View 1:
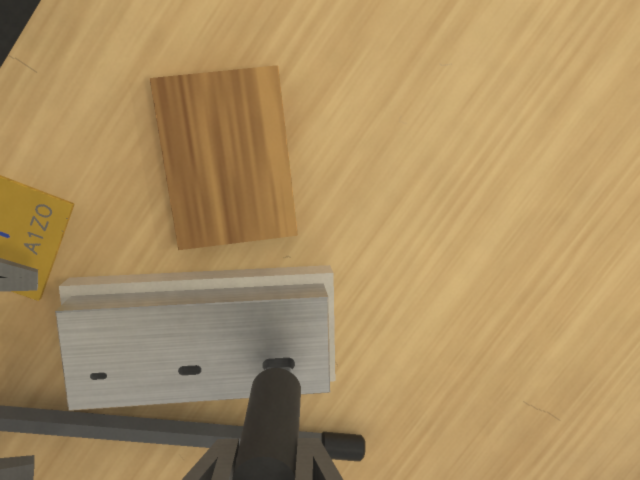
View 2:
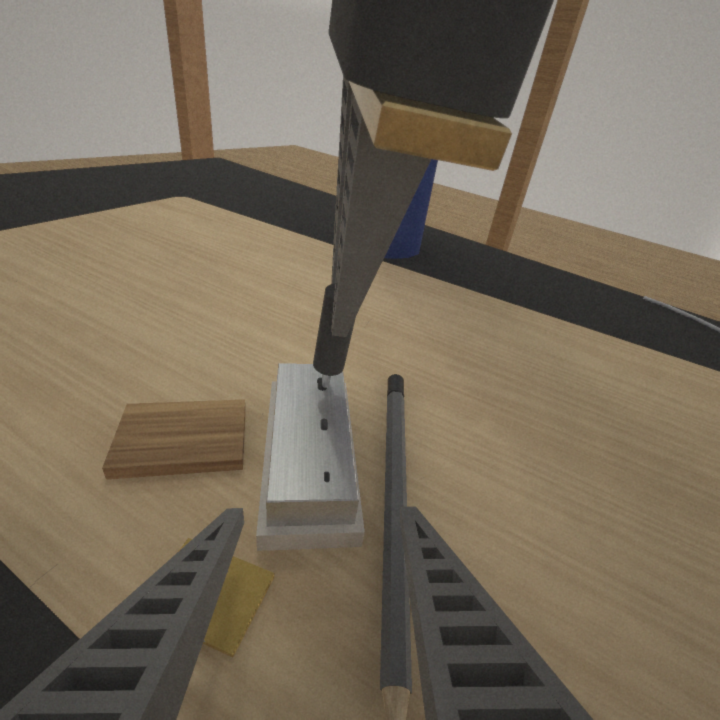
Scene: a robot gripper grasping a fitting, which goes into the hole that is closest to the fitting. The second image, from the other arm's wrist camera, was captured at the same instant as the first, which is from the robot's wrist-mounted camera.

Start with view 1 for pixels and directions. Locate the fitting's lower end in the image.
[278, 371]
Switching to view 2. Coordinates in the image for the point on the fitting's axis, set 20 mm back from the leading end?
[332, 345]
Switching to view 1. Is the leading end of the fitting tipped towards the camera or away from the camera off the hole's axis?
towards
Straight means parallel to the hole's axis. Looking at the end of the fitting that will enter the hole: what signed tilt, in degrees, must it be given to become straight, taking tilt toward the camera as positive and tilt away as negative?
-4°
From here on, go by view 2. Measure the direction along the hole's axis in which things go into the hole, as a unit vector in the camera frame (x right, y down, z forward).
[-0.11, 0.81, 0.57]
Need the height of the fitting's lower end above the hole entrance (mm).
2 mm
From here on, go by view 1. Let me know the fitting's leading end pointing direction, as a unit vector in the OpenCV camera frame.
[0.00, -0.29, 0.96]
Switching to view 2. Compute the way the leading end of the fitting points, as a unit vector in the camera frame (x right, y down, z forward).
[-0.20, 0.75, 0.63]
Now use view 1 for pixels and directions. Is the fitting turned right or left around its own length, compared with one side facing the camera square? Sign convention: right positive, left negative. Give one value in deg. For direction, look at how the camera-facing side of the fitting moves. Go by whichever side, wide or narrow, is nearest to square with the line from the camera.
-8
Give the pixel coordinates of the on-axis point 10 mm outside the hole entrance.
[279, 380]
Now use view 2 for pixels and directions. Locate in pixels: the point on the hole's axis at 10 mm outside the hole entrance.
[323, 365]
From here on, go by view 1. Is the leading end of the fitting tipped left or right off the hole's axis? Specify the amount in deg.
right, 6 degrees
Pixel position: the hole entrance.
[278, 364]
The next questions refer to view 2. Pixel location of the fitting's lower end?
[325, 381]
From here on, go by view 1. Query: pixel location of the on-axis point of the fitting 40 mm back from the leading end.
[266, 467]
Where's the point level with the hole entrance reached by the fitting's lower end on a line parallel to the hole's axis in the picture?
[278, 369]
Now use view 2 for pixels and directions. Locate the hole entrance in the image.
[322, 383]
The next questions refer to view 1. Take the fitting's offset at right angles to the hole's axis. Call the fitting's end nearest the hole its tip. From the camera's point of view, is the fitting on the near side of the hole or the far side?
The far side.
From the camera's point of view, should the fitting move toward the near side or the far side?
Toward the near side.
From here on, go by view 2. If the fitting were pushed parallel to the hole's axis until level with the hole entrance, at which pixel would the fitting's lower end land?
[325, 384]
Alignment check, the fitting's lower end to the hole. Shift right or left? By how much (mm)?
left, 1 mm
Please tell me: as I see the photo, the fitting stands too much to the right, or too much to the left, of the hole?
Too much to the right
